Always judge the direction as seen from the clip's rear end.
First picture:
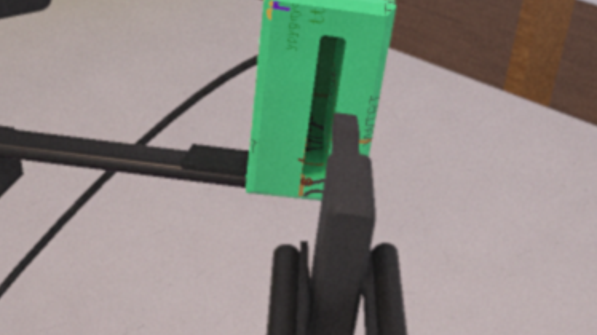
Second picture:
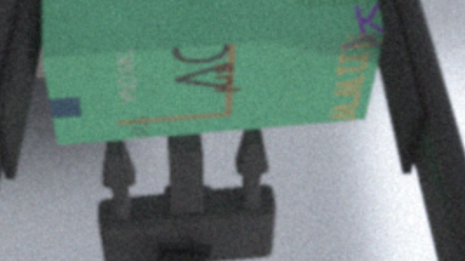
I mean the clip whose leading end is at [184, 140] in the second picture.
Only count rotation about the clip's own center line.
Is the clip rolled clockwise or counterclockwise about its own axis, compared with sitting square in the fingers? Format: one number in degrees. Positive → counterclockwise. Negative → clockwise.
-9

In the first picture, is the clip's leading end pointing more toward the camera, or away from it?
away

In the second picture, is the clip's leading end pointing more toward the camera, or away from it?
toward
